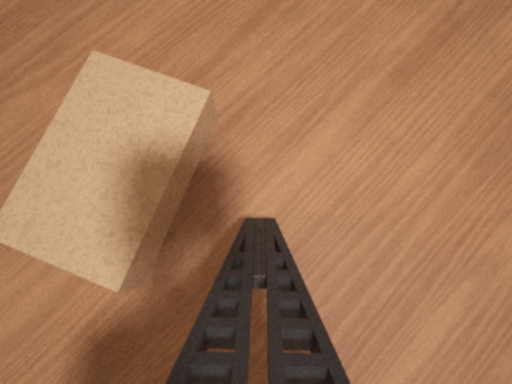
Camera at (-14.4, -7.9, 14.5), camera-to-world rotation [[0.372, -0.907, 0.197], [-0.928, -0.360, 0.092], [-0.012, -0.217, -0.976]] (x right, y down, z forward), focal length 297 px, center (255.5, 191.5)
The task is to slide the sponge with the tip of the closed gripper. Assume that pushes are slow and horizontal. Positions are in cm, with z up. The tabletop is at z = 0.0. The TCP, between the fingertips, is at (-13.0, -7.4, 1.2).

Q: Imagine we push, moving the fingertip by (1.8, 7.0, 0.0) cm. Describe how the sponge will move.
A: It slides, and turns counterclockwise by about 20° (seen from above).

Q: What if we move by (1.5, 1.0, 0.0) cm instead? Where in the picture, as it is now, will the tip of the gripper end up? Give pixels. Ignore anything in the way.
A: (251, 185)
